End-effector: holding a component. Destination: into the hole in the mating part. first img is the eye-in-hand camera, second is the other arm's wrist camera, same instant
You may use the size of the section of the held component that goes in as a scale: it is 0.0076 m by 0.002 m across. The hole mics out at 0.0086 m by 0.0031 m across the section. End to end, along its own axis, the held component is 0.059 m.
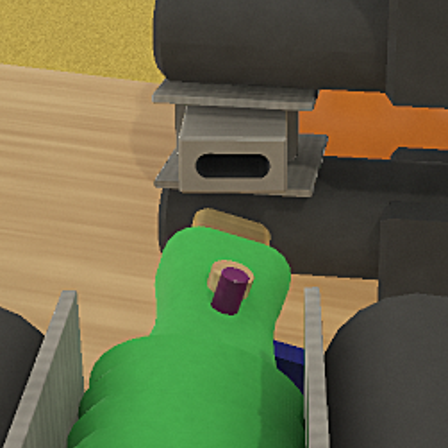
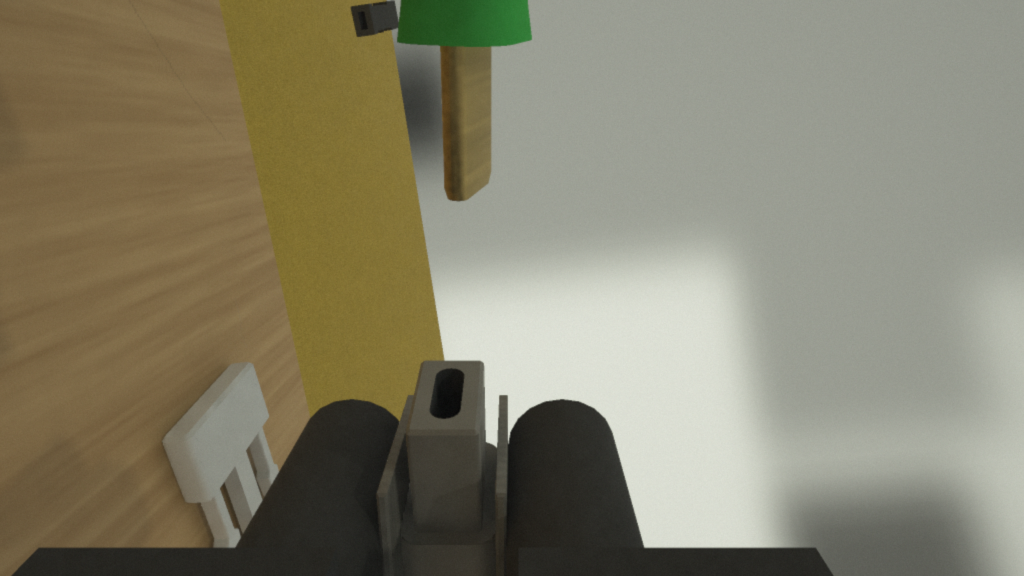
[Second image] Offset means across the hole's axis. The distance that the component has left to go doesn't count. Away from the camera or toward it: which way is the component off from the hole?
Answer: toward
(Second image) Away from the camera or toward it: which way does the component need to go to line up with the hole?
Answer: away
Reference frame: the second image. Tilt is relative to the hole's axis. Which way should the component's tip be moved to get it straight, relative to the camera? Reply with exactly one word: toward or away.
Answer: away
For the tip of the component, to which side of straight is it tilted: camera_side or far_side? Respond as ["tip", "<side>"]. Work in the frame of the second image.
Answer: ["tip", "camera_side"]
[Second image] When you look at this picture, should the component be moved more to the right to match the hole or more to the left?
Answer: left
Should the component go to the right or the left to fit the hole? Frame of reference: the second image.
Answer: It should go to the left.
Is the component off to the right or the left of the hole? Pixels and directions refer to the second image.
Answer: It's off to the right.
